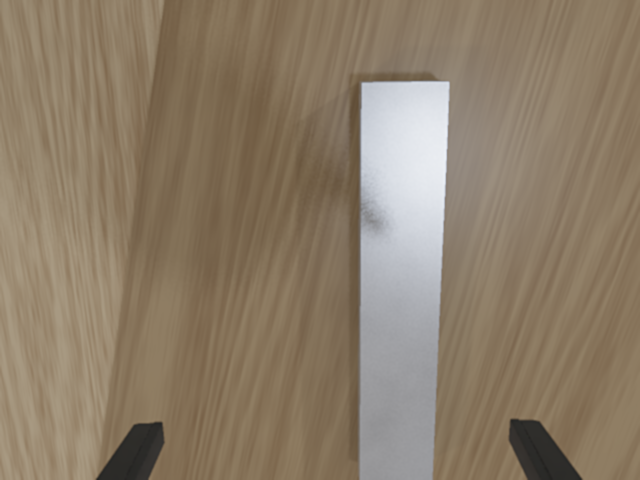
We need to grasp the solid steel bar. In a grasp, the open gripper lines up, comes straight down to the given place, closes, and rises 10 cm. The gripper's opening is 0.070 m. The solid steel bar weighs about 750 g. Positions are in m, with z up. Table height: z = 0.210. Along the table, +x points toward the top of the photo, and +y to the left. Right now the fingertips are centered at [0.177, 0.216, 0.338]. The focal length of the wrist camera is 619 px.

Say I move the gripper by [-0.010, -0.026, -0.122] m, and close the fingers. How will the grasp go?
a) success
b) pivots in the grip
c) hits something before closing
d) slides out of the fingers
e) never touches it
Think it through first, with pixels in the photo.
Open fingertips: [311, 280] and [487, 277]
Their height above the table: 0.005 m
Way in: clear.
The fingers overlap it by 0.014 m from their tips.
Width at the pads: 0.029 m
Once gripped, the pads press on it head-on.
Weight: about 750 g
Center of mass: [397, 296], 0.006 m horizontally from the middle of where it's gripped
The pads can hold that.
Answer: a
